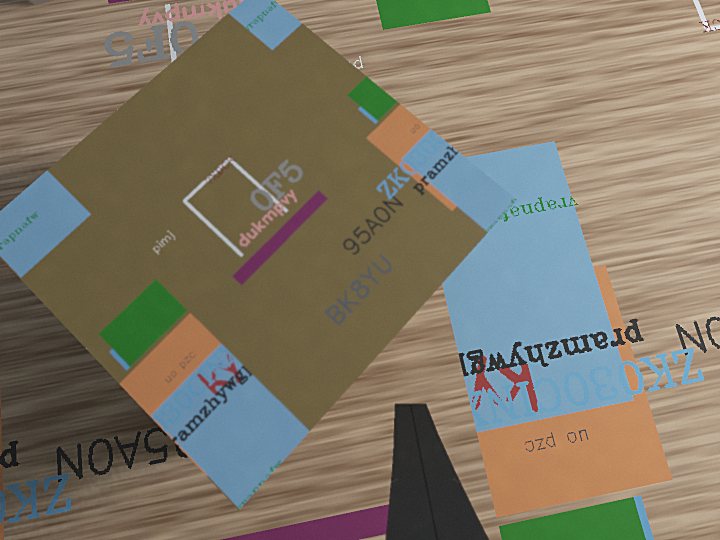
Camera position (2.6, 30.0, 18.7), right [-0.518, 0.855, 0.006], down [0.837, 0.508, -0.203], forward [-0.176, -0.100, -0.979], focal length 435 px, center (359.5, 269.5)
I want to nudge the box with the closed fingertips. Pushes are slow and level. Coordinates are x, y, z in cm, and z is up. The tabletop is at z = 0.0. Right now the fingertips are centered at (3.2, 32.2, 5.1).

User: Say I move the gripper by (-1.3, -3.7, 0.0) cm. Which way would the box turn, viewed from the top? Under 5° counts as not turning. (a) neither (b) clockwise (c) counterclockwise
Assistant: a

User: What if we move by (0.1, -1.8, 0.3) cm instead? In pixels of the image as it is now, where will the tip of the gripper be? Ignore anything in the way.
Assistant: (353, 387)

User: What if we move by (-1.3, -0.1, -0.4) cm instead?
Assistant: (424, 376)

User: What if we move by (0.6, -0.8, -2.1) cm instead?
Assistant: (374, 410)

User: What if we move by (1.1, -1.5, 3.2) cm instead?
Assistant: (343, 442)

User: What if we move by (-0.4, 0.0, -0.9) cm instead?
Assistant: (412, 400)

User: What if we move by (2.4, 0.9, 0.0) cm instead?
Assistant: (393, 508)
